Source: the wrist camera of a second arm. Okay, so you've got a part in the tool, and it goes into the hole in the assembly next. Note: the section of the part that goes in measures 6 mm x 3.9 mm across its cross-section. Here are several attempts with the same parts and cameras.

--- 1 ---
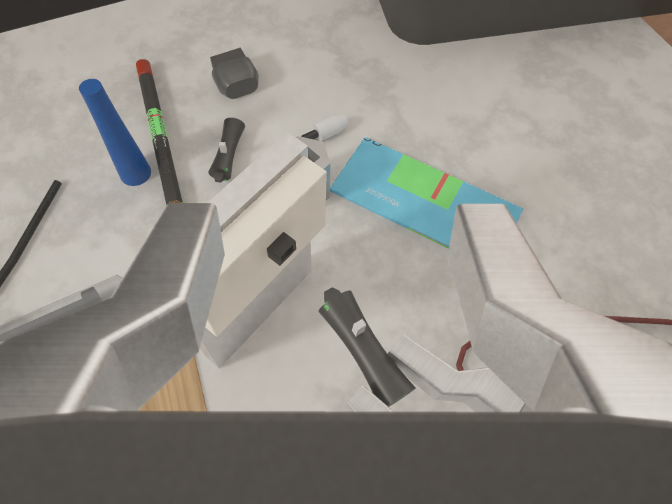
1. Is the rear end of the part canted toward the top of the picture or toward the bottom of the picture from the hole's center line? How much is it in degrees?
18° down
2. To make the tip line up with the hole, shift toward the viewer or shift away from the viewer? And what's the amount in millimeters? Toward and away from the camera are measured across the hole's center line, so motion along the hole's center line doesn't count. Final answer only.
2.9 mm away

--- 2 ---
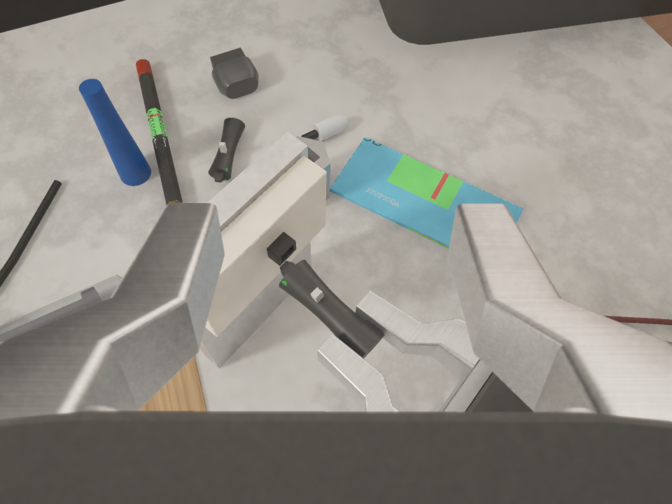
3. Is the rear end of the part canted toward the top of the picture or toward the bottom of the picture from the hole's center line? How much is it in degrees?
6° down
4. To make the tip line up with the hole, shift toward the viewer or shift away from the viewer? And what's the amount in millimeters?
1.3 mm away

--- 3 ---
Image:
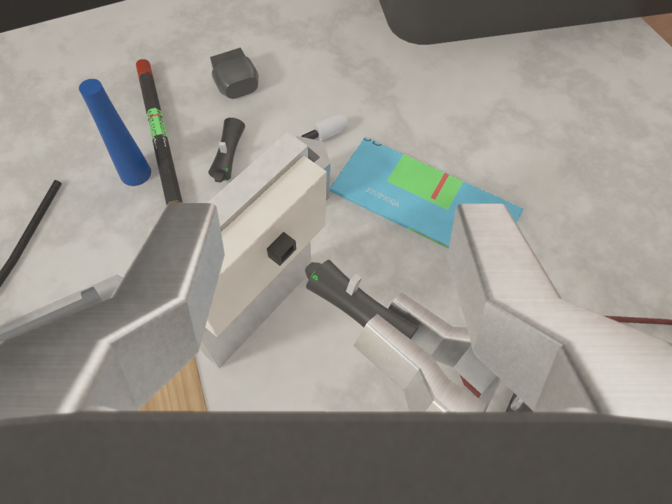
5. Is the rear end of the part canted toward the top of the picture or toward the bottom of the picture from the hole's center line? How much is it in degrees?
0°
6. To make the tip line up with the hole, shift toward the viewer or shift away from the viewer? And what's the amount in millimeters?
2.3 mm away

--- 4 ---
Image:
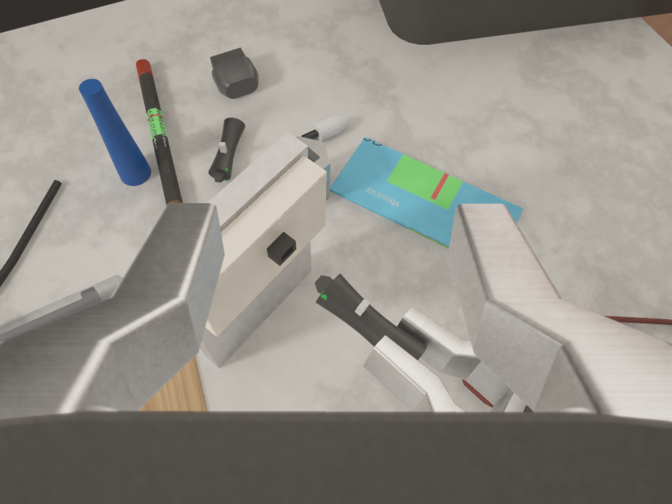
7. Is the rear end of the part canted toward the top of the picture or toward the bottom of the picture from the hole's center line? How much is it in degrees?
3° down
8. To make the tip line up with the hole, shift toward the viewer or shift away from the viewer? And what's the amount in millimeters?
3.1 mm away

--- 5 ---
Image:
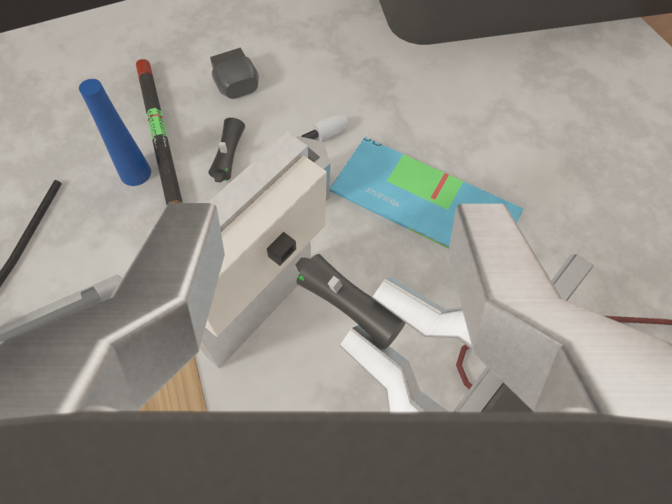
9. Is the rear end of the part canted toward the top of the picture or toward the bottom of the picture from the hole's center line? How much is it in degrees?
1° up
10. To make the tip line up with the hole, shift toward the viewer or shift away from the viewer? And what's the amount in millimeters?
0.0 mm

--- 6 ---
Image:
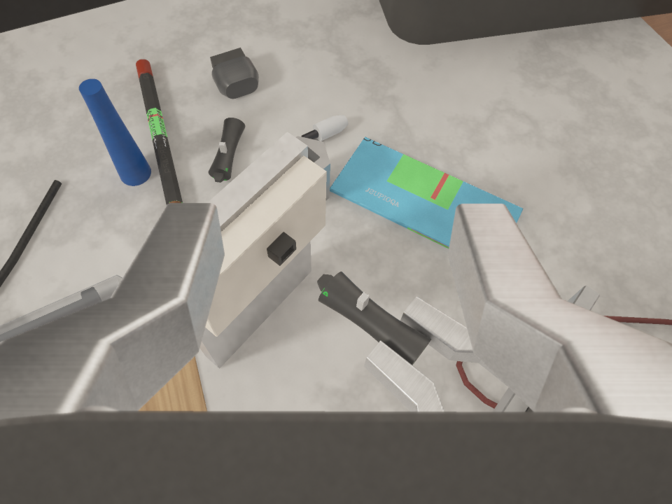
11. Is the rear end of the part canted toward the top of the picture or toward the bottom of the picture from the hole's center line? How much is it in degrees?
0°
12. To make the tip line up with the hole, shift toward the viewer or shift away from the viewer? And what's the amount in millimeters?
0.2 mm away
